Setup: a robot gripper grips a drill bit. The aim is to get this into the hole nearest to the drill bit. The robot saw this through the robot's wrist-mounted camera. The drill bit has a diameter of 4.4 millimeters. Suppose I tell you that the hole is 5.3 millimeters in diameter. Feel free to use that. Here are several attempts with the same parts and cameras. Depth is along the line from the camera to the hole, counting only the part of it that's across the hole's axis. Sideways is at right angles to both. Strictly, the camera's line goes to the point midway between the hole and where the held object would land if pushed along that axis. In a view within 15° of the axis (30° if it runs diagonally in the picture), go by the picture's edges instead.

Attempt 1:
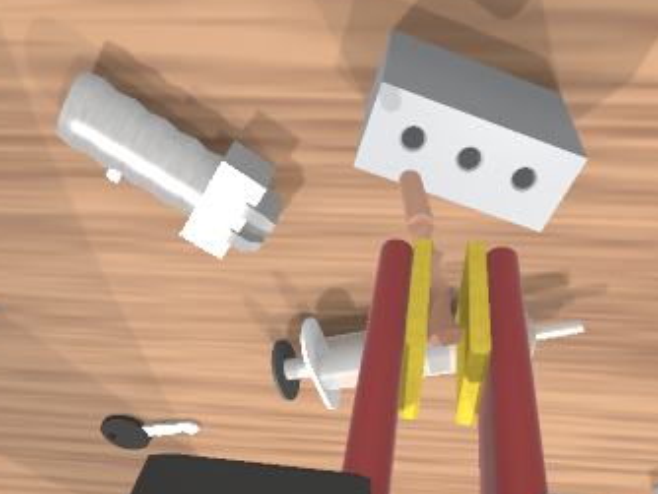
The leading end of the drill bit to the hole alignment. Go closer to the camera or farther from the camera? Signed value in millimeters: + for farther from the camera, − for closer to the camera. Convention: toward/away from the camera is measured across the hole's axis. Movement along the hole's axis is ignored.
1.8

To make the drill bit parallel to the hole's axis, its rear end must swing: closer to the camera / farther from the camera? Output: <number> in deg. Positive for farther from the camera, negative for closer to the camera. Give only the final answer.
12

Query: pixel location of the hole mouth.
(413, 138)

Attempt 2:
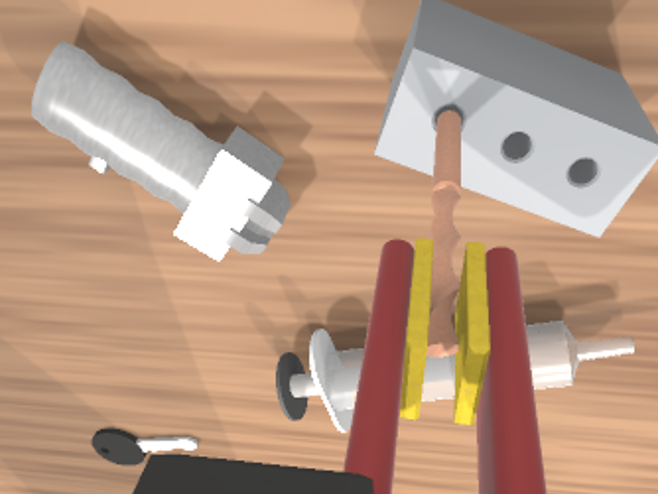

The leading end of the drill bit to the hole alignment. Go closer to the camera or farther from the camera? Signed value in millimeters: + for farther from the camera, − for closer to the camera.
0.0

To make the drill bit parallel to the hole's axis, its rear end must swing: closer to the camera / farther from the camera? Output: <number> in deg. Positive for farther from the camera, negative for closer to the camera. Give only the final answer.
0

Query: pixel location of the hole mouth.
(448, 120)

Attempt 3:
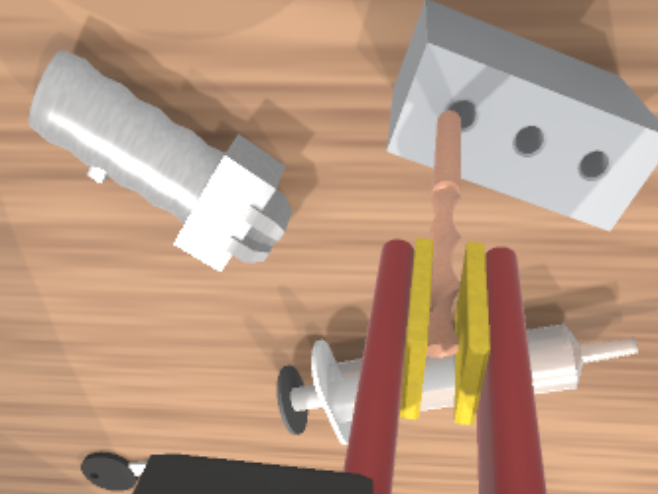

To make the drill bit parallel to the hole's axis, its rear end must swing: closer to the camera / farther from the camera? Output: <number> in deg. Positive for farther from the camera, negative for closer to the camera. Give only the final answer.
-2

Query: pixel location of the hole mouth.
(462, 115)

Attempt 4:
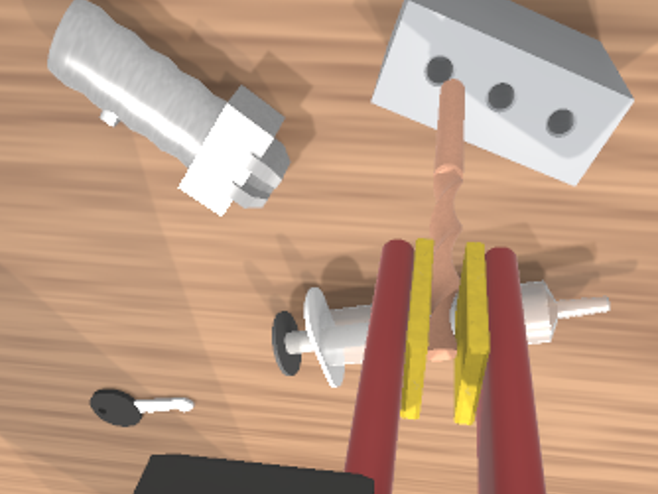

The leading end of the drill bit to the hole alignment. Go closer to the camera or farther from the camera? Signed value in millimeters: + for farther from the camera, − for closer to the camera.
2.3

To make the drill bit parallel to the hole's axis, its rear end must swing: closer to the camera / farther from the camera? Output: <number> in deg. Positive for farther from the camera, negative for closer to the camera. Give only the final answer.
-6

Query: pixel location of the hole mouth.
(439, 70)

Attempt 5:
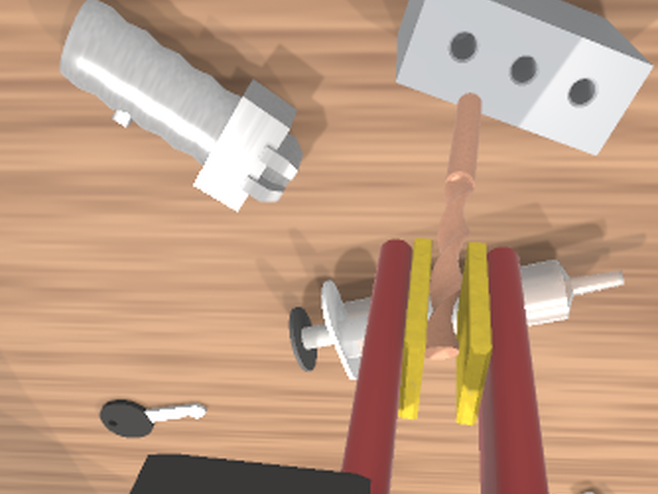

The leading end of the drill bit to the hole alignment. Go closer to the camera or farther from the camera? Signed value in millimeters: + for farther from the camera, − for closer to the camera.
-2.8

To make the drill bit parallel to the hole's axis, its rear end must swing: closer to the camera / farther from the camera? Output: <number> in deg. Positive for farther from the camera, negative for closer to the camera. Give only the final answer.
-2

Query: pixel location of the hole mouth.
(463, 46)
